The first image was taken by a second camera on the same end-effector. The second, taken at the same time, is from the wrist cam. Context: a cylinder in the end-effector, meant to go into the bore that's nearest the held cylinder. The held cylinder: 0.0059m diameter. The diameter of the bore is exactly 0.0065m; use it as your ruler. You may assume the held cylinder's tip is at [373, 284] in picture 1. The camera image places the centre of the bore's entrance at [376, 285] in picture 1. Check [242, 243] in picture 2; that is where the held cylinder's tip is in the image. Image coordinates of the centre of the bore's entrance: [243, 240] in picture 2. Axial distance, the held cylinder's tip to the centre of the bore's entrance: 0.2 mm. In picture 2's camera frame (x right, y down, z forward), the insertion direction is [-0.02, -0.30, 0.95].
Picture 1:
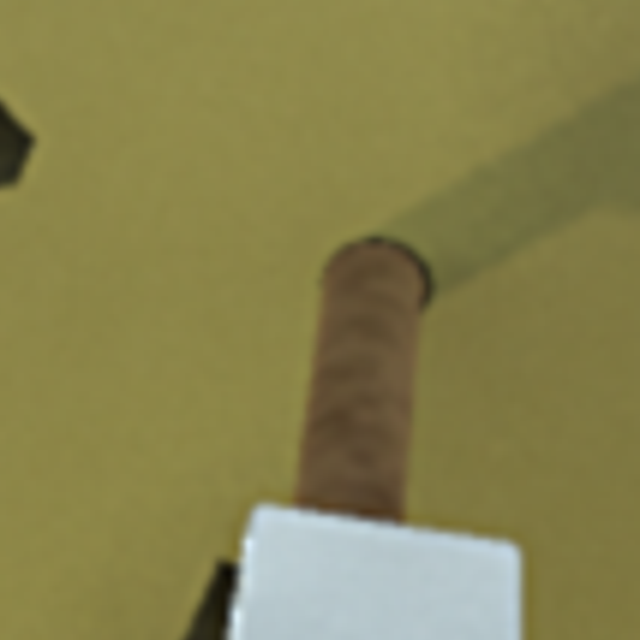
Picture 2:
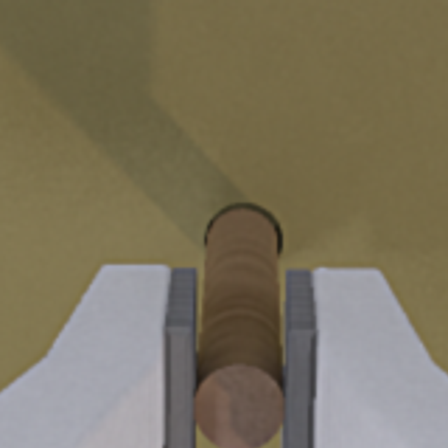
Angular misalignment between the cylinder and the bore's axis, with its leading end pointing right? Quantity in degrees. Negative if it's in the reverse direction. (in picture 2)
0
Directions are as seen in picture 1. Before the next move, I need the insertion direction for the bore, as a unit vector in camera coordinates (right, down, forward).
[0.01, -0.38, 0.92]
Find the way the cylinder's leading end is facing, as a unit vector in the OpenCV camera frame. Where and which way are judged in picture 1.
[0.00, -0.39, 0.92]
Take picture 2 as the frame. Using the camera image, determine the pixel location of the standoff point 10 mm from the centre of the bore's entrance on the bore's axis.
[242, 273]
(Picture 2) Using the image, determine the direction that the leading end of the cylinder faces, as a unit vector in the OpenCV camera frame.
[-0.03, -0.29, 0.96]
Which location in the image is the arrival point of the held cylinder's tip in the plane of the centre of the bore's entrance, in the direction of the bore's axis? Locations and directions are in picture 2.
[242, 243]
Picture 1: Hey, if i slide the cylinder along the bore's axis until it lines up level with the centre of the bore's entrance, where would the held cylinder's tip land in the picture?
[373, 283]
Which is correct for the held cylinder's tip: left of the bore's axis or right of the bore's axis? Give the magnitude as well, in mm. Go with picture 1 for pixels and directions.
0 mm
